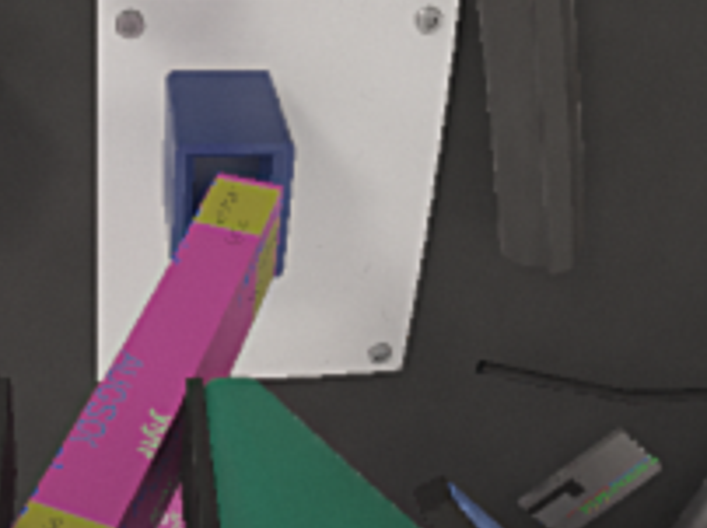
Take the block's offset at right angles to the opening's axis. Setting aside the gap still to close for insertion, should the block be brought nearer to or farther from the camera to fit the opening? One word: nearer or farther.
farther
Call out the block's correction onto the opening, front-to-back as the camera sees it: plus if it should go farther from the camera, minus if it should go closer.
+9 mm
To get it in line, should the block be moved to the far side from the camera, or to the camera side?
To the far side from the camera, 9 mm.
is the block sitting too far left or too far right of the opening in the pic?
too far right
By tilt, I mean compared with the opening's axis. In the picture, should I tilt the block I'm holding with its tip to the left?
Yes
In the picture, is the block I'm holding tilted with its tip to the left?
No
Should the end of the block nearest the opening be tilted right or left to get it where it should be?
left
